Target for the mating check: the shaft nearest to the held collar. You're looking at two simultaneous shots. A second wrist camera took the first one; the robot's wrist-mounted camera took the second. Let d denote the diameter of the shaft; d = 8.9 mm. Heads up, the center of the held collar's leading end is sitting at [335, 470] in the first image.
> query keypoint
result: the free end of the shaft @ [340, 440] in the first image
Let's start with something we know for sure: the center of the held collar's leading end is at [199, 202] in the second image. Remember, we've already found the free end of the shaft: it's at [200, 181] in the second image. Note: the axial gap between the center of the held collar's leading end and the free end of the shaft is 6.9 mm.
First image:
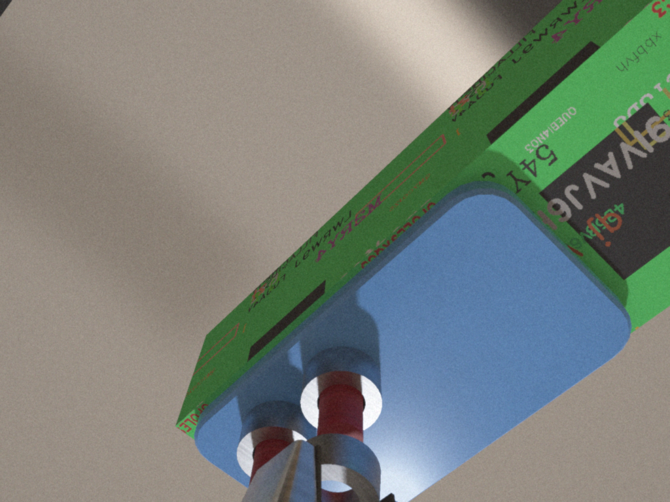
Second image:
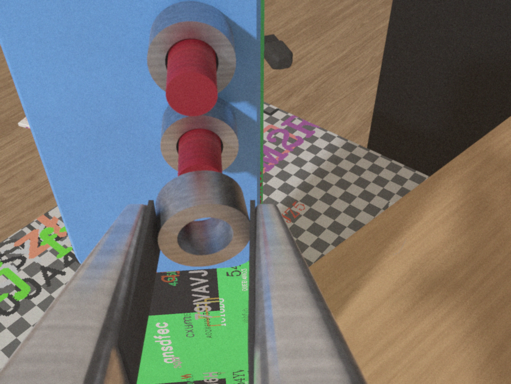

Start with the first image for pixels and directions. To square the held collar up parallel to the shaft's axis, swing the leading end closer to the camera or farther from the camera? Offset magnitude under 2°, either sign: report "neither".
Closer

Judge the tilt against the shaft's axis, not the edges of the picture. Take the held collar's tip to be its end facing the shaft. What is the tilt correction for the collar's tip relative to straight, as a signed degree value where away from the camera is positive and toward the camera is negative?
-5°

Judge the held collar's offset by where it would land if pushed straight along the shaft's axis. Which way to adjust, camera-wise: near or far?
Near.

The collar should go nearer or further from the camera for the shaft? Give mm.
Nearer, 0.8 mm.

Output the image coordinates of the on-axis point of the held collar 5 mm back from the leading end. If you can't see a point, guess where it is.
[333, 489]

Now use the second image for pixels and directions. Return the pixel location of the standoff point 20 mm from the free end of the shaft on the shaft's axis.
[201, 260]

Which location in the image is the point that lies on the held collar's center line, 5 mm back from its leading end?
[203, 222]

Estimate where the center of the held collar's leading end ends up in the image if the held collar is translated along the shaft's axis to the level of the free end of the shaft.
[199, 177]

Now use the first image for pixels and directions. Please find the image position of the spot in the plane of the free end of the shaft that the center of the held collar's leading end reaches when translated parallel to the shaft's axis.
[336, 443]

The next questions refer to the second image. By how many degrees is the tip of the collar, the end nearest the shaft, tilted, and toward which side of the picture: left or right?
6° to the left

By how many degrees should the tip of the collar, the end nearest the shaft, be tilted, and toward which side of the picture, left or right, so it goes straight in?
6° to the right
